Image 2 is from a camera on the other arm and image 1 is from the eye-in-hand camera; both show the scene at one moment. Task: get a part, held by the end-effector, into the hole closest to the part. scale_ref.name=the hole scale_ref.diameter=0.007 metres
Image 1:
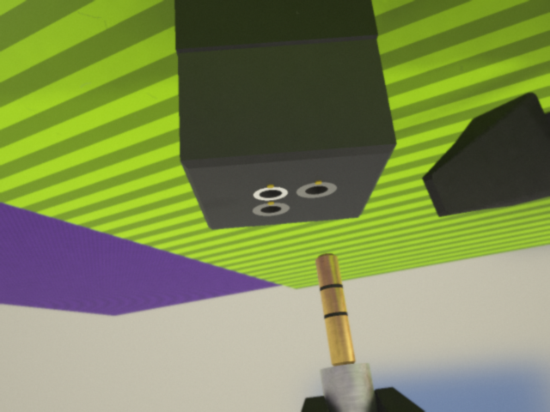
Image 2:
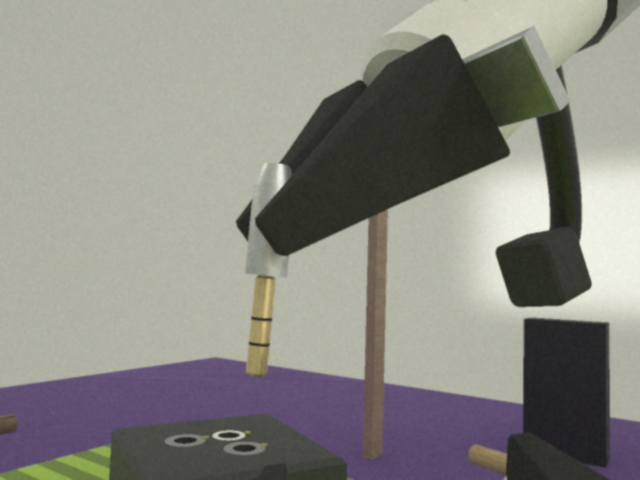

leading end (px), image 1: (325, 255)
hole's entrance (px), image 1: (316, 190)
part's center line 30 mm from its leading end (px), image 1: (344, 366)
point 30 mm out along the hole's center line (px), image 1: (328, 289)
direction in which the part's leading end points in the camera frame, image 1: [-0.12, -0.91, 0.39]
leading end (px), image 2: (256, 375)
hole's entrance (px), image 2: (244, 448)
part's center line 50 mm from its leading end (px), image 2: (272, 210)
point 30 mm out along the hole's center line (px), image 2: (248, 345)
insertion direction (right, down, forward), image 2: [-0.03, 1.00, -0.06]
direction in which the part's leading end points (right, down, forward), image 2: [-0.09, 0.99, -0.06]
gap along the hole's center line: 21.0 mm
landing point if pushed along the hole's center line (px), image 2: (253, 447)
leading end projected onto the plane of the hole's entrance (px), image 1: (317, 186)
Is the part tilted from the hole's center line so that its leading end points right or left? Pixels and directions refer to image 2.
left
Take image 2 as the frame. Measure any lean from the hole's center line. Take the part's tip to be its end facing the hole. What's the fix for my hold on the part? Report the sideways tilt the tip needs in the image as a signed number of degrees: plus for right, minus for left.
4°
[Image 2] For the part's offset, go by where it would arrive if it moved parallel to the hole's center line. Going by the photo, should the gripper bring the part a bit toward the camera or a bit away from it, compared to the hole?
A bit toward the camera, 1.1 mm.
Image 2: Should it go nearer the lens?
Yes
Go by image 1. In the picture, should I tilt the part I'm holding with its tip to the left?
No
